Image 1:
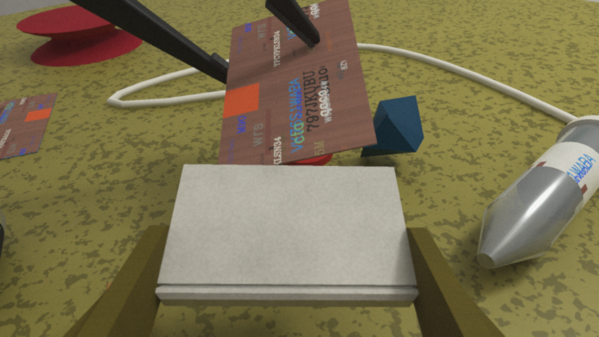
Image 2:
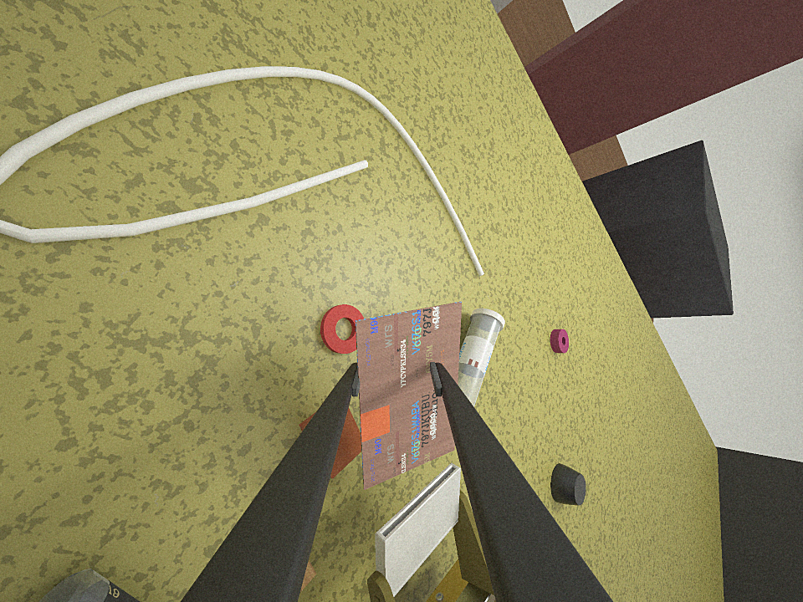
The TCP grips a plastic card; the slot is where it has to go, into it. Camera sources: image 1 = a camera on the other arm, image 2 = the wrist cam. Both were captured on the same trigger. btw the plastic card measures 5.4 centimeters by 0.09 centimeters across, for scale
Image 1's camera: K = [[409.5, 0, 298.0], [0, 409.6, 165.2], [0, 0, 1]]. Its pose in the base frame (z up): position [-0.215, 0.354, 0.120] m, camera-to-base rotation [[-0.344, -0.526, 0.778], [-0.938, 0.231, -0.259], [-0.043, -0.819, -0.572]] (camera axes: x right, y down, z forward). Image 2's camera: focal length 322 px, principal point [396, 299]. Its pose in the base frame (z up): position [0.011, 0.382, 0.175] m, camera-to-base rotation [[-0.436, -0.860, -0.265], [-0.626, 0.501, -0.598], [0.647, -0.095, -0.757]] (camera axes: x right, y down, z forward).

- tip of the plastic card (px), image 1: [293, 161]
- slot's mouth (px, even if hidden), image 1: [289, 171]
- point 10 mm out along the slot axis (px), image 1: [289, 145]
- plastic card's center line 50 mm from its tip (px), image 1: [290, 62]
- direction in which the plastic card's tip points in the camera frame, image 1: [0.04, 0.79, -0.61]
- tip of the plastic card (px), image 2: [412, 468]
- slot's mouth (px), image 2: [422, 496]
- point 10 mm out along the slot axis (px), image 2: [423, 479]
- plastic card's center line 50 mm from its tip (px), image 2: [412, 382]
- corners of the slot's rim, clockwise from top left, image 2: [382, 532], [452, 465], [455, 467], [385, 535]
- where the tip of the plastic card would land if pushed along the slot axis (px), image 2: [412, 485]
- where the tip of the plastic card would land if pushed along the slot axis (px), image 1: [293, 188]
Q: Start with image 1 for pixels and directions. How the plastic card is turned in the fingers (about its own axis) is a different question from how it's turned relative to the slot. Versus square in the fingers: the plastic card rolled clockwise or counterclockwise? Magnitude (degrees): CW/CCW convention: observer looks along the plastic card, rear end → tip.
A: counterclockwise, 28 degrees
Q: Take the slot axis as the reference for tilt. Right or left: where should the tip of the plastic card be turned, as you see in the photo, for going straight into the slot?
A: left
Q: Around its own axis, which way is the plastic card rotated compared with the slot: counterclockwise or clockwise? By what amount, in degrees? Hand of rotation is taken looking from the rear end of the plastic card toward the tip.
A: clockwise, 18 degrees
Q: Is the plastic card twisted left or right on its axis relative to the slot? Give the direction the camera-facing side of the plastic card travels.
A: left
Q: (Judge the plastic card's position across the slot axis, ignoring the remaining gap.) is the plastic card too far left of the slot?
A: no
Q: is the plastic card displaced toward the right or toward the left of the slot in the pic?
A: toward the right
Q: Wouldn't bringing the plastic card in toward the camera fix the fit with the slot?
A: Yes
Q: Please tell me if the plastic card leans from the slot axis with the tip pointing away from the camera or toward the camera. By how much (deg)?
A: away, 1 degree
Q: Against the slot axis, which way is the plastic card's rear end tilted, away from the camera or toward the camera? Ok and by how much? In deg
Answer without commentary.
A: toward, 1 degree
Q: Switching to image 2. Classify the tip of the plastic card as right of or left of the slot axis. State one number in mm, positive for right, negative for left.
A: -5.6
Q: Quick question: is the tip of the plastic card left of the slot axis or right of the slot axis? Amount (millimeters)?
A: left, 5.6 mm
